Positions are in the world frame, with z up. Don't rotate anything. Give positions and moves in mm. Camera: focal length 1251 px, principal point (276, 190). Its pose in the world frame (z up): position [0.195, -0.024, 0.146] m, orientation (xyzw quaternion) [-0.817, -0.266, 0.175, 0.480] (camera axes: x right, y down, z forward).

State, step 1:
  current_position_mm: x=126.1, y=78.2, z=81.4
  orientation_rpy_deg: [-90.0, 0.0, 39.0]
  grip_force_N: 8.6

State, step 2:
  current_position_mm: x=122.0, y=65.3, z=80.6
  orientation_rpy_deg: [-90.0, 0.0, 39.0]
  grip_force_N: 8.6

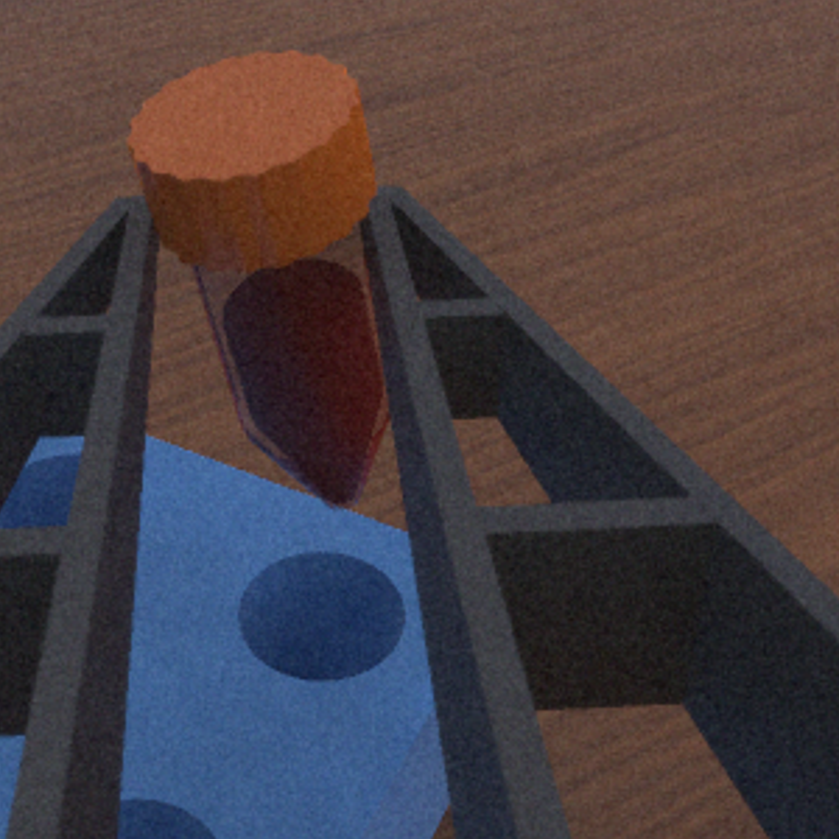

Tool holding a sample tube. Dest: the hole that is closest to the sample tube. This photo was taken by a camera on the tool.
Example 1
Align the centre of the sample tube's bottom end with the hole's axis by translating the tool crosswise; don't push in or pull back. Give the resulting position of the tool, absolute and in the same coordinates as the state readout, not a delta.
x=124.5, y=57.1, z=80.6
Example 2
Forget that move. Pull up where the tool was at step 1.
x=126.1, y=78.2, z=81.4
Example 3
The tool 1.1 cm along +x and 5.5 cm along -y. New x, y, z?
x=133.0, y=10.3, z=80.6
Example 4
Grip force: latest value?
8.6 N
